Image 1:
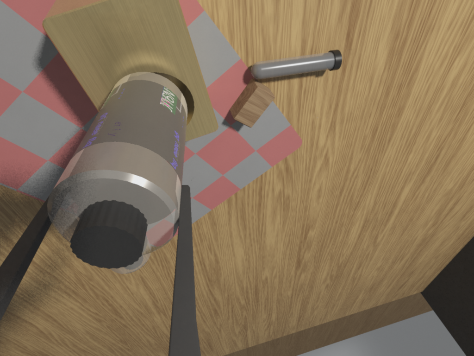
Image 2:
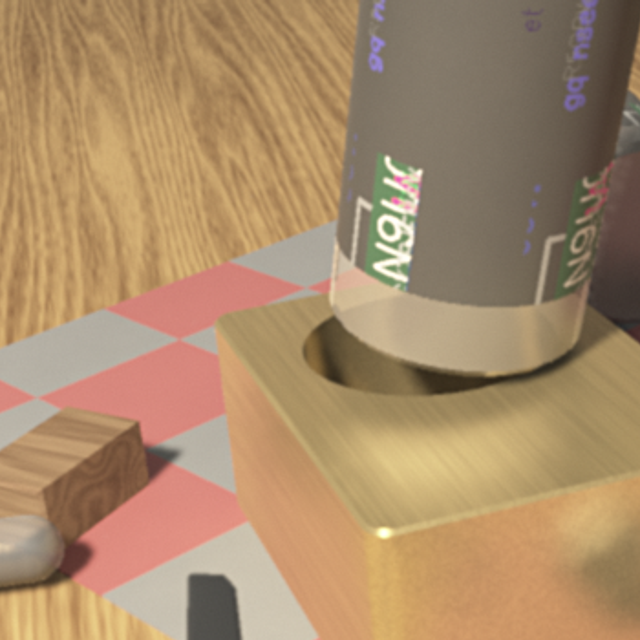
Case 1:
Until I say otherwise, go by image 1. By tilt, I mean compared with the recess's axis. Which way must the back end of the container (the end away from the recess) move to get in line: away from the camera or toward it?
Away from the camera

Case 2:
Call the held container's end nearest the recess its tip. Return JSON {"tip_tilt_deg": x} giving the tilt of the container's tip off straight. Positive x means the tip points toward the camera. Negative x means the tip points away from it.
{"tip_tilt_deg": -5}

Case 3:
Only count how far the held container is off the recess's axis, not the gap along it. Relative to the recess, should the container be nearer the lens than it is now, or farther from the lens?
Farther

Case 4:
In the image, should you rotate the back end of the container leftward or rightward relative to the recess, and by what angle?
Rightward, 10°

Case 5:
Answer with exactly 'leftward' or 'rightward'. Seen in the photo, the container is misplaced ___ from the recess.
leftward
